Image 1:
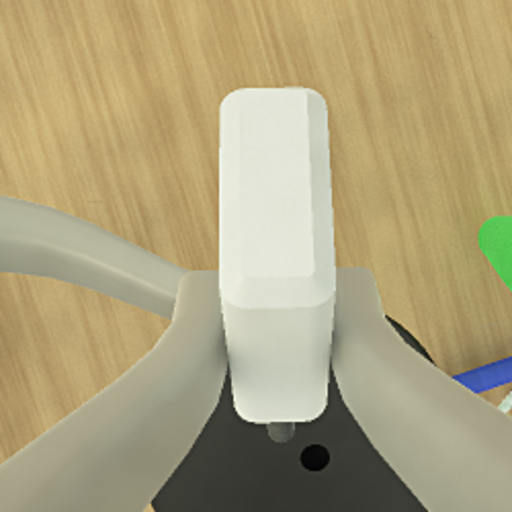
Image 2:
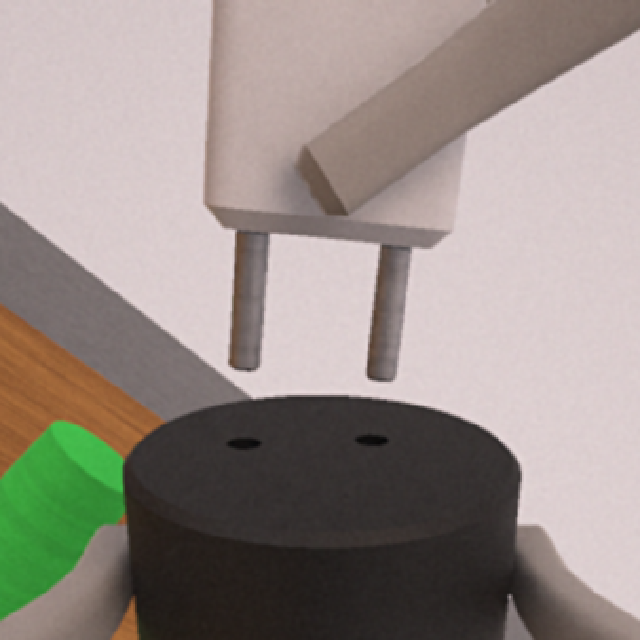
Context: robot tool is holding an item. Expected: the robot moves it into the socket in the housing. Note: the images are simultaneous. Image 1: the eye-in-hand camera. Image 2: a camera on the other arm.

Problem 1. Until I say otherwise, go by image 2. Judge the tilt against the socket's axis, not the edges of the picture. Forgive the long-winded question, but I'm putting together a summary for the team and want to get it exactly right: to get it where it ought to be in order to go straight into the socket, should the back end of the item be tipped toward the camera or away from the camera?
Toward

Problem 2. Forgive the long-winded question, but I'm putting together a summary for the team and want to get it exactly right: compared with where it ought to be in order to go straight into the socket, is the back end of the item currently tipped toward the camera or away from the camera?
Away

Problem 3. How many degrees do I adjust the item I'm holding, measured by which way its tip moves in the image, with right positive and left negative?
5°

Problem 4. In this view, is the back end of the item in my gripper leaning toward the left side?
No

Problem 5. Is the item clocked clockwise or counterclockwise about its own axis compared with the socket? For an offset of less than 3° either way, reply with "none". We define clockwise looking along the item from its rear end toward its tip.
none

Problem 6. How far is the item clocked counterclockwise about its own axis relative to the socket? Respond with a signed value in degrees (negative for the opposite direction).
1

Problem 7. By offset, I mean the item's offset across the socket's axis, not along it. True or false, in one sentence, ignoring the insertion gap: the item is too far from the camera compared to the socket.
False, it is not too far from the camera.

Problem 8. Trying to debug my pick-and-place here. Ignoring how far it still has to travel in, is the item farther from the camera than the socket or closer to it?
Closer
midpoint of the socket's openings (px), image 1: (314,409)
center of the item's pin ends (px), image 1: (279,379)
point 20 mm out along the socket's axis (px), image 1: (307,352)
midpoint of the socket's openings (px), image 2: (308,441)
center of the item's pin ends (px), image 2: (313,374)
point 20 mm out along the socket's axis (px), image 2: (308,305)
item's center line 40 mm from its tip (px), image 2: (343,48)
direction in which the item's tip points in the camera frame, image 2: [-0.11, 0.92, 0.38]
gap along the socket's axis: 12 mm
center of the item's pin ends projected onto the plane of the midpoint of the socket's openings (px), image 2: (312,454)
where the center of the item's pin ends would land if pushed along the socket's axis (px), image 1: (285,411)
